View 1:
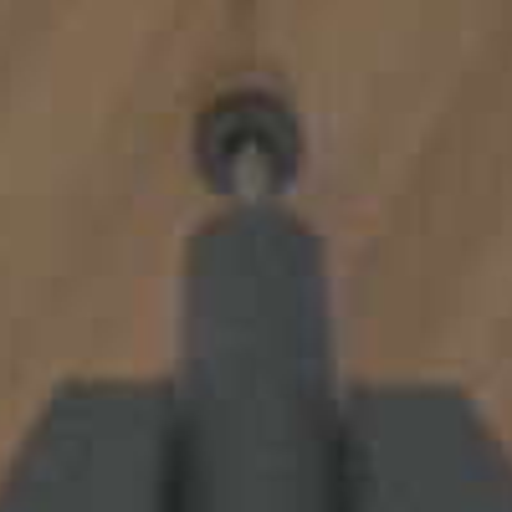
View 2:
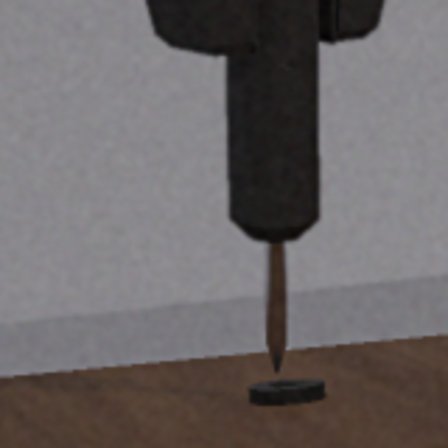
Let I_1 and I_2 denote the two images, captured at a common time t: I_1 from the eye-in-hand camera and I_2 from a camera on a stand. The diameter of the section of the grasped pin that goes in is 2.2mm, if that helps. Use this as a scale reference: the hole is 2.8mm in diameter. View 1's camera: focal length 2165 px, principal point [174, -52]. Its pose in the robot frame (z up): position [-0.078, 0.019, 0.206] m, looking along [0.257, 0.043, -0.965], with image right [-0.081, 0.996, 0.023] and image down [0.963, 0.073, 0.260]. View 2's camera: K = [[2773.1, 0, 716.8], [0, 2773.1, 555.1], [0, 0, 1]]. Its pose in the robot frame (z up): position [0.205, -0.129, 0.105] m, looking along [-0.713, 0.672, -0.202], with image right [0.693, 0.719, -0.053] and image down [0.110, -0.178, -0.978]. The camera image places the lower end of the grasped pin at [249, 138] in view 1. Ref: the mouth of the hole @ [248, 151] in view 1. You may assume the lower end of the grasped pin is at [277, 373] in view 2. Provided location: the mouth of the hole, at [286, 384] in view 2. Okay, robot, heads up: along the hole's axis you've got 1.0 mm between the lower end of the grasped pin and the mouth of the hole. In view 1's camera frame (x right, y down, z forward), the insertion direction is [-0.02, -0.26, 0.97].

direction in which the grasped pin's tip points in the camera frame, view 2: [-0.04, 0.94, 0.33]
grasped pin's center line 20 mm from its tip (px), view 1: [254, 302]
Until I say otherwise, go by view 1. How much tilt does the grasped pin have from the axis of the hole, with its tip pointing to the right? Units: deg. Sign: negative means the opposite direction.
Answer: +4
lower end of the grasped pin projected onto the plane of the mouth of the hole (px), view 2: [277, 383]
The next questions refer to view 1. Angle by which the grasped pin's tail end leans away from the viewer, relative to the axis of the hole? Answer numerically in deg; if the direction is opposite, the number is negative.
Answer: +8
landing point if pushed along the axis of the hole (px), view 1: [248, 133]
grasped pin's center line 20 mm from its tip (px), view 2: [273, 179]
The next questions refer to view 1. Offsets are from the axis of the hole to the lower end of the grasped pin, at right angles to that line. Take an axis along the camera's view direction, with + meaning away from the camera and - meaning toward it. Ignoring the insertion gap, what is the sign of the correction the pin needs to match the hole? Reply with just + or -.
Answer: +
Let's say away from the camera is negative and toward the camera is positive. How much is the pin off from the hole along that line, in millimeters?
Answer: +1.3 mm
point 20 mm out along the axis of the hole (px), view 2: [269, 186]
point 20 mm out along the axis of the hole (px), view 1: [267, 269]
